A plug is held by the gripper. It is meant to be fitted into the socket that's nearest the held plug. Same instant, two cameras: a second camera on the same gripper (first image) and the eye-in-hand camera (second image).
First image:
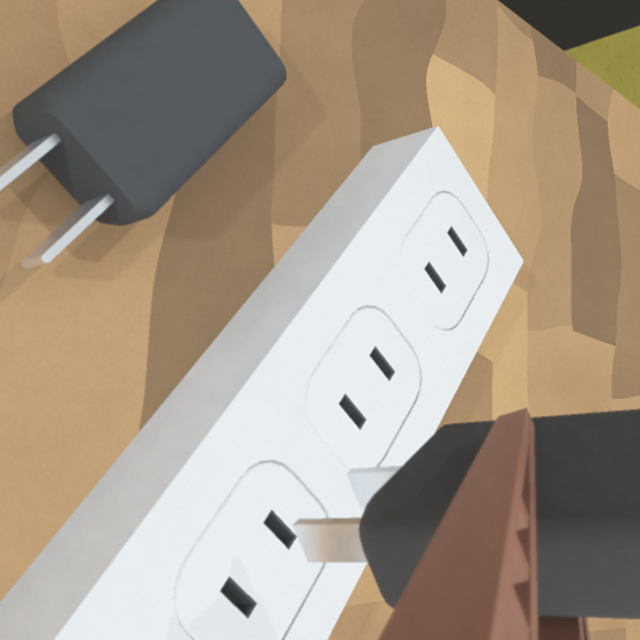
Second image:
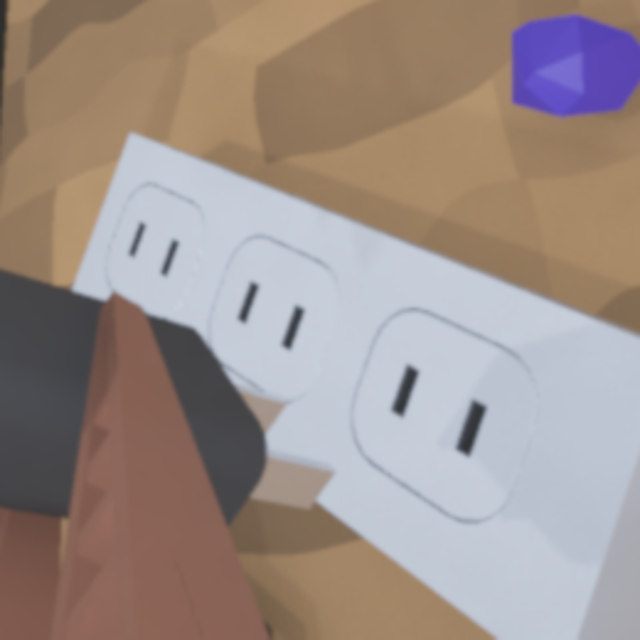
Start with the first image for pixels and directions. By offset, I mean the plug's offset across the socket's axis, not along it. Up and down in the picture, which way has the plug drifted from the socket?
Up

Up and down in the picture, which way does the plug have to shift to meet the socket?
Down

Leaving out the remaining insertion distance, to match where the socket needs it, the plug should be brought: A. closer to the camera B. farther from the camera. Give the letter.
B

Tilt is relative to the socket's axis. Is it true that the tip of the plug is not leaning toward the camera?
No

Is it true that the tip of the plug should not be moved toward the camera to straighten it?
Yes

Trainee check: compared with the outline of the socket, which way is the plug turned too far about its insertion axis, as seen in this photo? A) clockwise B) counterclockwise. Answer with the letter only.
A

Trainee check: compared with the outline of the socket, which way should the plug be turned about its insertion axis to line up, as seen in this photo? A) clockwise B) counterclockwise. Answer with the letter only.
B

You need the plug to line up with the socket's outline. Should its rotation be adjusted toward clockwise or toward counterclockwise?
It should be adjusted toward counterclockwise.
